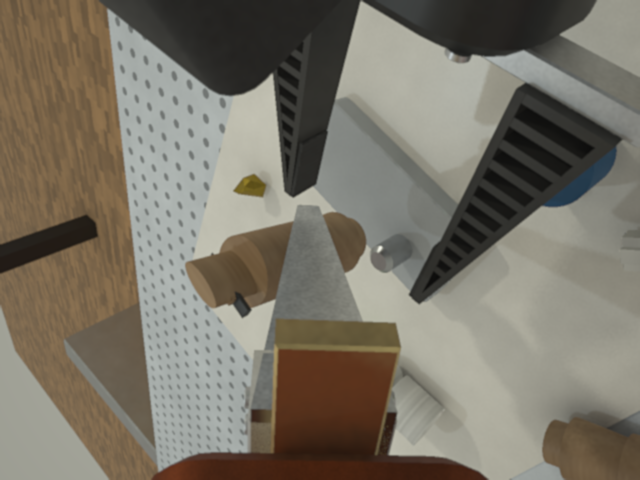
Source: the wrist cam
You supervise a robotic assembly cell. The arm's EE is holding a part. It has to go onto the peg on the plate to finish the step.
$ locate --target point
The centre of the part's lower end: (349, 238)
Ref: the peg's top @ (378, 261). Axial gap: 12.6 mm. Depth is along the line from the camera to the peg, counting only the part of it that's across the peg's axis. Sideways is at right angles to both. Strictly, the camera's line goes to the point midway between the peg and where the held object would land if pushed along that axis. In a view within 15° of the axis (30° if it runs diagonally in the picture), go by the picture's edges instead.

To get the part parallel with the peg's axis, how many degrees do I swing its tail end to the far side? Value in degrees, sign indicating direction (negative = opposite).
9
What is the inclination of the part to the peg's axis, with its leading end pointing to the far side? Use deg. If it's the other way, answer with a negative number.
9
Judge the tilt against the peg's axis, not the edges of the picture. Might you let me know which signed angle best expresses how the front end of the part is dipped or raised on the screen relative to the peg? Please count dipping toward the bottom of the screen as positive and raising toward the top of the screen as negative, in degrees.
+7°
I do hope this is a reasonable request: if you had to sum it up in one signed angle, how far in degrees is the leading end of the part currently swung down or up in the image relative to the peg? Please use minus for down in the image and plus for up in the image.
-7°
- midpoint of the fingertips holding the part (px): (305, 243)
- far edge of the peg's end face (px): (372, 264)
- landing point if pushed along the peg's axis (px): (368, 227)
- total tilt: 11°
